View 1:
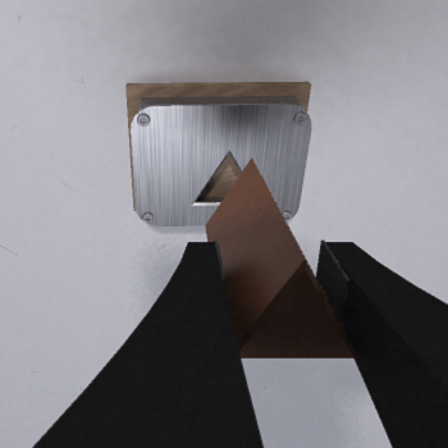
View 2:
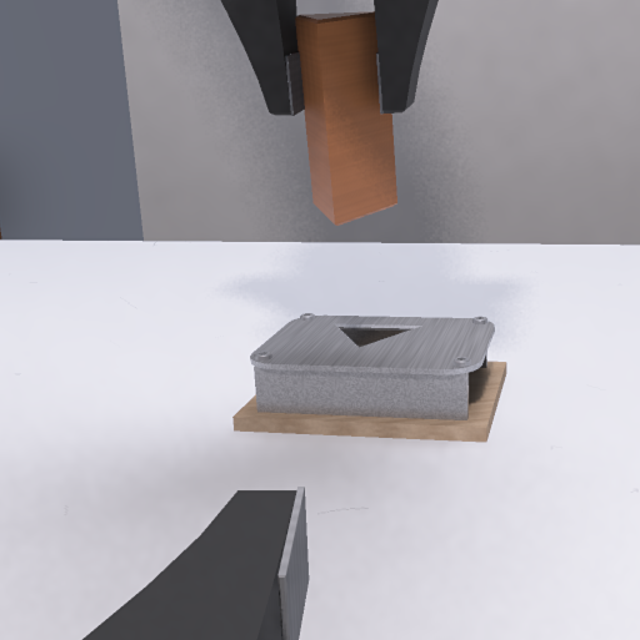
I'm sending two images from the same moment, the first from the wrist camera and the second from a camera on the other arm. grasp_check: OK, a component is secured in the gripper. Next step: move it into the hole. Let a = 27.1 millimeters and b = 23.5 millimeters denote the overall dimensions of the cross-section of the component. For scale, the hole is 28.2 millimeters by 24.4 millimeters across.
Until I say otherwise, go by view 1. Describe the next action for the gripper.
Swing the component's rear end 7° away from the viewer, pivoting on its tip. Shift the component 6.0 mm to the left and 19.8 mm away from the viewer. Then guide it straight in.
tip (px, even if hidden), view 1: (247, 202)
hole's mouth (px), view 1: (227, 187)
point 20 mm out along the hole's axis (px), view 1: (233, 214)
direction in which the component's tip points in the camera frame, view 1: [0.00, -0.36, 0.93]
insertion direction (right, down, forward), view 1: [0.00, -0.47, 0.88]
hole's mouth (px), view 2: (371, 331)
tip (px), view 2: (348, 212)
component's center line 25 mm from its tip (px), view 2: (342, 130)
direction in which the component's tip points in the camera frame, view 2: [0.05, 0.92, 0.39]
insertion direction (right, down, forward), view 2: [0.03, 0.96, 0.27]
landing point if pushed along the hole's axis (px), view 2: (355, 349)
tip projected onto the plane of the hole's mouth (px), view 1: (231, 144)
